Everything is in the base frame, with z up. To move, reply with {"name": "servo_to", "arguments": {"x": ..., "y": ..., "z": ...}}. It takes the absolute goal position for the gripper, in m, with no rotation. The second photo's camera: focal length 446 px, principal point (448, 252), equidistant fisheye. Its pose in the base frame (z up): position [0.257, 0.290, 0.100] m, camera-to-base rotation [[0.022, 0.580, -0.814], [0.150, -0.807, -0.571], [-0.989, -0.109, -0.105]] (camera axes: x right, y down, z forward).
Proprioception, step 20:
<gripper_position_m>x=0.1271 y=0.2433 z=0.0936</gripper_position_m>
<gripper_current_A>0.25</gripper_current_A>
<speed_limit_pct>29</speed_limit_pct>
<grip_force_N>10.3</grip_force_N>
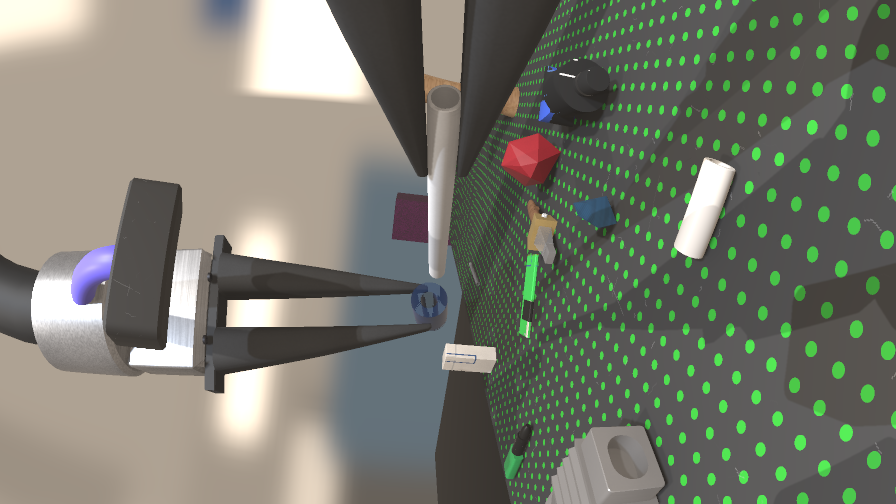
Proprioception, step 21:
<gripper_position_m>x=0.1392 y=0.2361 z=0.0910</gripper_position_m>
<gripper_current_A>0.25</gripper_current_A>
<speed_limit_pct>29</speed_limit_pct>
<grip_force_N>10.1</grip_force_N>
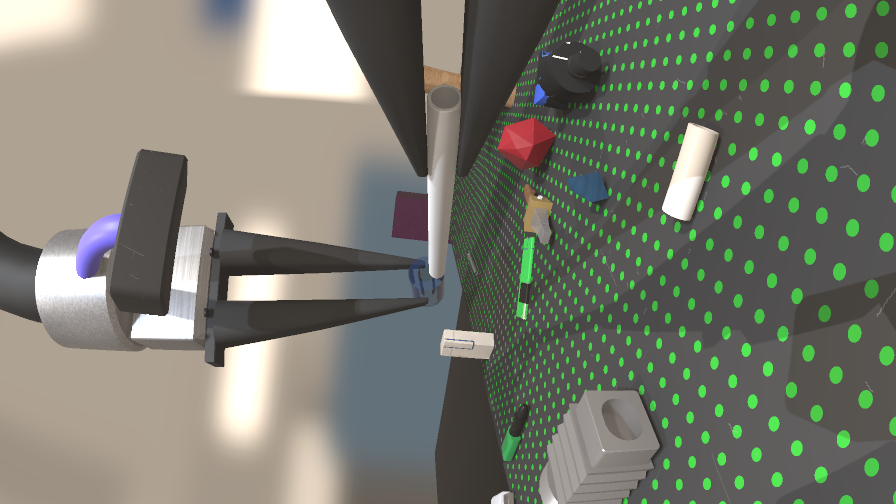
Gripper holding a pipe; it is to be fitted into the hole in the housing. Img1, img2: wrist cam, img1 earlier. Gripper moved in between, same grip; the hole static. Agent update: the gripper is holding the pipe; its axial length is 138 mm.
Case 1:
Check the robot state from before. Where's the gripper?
x=0.1392 y=0.2361 z=0.0910

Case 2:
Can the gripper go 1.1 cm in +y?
{"name": "servo_to", "arguments": {"x": 0.1392, "y": 0.2471, "z": 0.0910}}

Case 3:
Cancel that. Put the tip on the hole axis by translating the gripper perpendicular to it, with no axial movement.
{"name": "servo_to", "arguments": {"x": 0.1393, "y": 0.2352, "z": 0.0965}}

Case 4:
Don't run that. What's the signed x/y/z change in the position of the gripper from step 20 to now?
x=0.0121 y=-0.0072 z=-0.0026
